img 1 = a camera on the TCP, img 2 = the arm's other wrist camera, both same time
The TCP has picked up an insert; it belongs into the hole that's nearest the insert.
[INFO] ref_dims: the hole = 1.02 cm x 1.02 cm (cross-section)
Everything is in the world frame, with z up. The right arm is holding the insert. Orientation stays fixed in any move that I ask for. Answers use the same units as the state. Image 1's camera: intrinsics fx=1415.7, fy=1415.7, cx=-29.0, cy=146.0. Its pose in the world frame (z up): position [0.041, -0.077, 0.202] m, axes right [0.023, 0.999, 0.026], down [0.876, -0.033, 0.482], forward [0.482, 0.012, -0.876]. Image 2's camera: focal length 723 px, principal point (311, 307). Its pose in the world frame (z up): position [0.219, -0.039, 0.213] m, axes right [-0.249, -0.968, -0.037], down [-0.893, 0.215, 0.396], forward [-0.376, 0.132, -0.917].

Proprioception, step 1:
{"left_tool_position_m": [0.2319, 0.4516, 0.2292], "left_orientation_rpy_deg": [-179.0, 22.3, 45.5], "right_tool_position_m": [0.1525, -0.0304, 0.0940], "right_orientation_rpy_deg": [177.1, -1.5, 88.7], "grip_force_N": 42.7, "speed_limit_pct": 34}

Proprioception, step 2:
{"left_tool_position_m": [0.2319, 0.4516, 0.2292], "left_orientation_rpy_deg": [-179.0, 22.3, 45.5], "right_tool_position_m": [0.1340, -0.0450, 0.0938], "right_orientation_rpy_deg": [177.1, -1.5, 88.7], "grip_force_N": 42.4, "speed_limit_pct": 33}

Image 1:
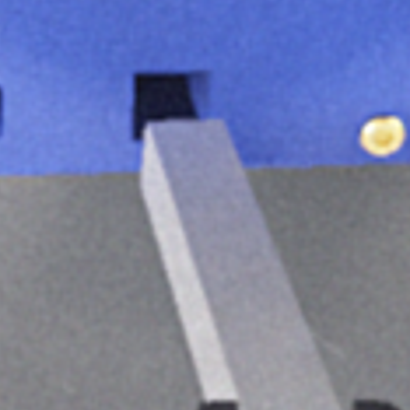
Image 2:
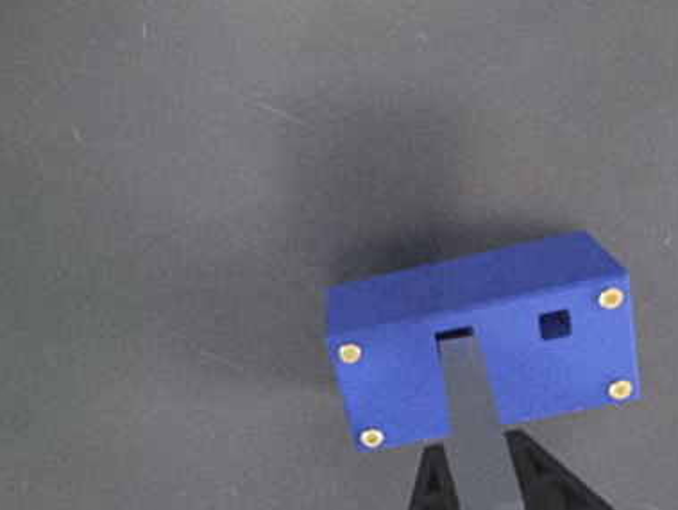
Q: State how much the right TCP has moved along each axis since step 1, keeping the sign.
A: [-0.0185, -0.0146, -0.0002]
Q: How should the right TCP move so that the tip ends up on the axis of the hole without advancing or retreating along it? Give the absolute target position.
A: [0.1322, -0.0450, 0.0938]
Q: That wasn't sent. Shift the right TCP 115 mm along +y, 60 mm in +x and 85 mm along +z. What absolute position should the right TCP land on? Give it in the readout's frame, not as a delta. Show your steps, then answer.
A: Now at [0.1340, -0.0450, 0.0938]
Move by [0.0600, 0.1150, 0.0850]
x: 0.1340 + 0.0600 = 0.1940
y: -0.0450 + 0.1150 = 0.0700
z: 0.0938 + 0.0850 = 0.1788
So: [0.1940, 0.0700, 0.1788]
